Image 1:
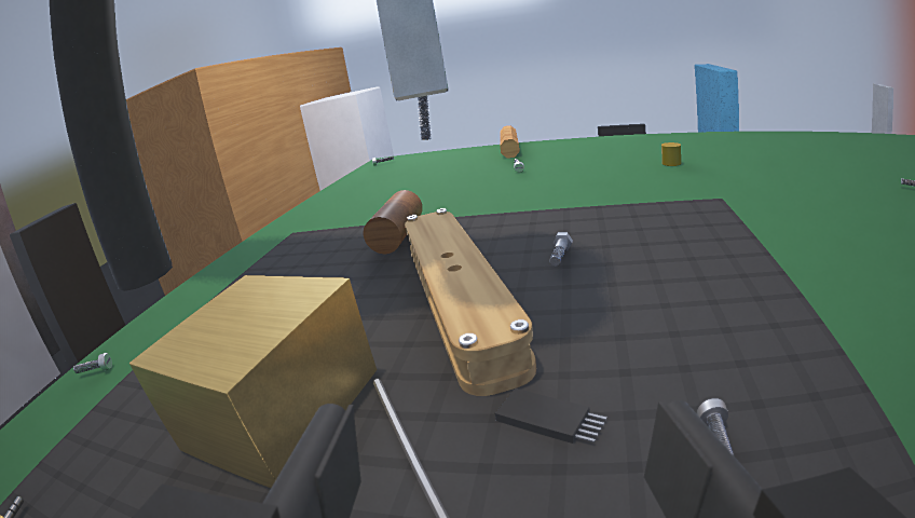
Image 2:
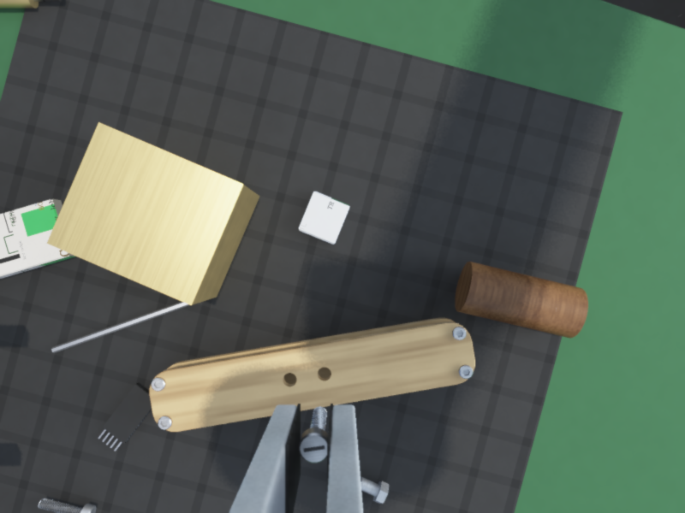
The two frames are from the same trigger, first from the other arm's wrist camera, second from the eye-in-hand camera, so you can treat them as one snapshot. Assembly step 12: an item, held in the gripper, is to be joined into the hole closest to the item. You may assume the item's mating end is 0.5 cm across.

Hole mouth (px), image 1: [447, 255]
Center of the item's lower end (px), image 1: [426, 139]
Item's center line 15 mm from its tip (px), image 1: [423, 106]
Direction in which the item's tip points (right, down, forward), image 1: [0.06, 0.90, 0.42]
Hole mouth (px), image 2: [324, 373]
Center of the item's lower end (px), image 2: [320, 412]
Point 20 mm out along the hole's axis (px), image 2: [322, 385]
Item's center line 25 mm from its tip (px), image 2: [314, 447]
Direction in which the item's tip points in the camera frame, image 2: [0.02, -0.10, 0.99]
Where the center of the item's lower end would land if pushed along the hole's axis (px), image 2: [325, 374]
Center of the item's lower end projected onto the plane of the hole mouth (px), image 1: [447, 254]

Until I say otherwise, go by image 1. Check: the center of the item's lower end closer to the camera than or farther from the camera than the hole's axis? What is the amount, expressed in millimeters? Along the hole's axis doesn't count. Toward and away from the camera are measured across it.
Farther, 1 mm

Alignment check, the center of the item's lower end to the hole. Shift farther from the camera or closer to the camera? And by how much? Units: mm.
Closer, 1 mm

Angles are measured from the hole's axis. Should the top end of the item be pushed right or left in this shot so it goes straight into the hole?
Left.

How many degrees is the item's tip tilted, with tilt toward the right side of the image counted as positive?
-6°

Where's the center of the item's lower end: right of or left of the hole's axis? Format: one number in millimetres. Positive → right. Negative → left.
0
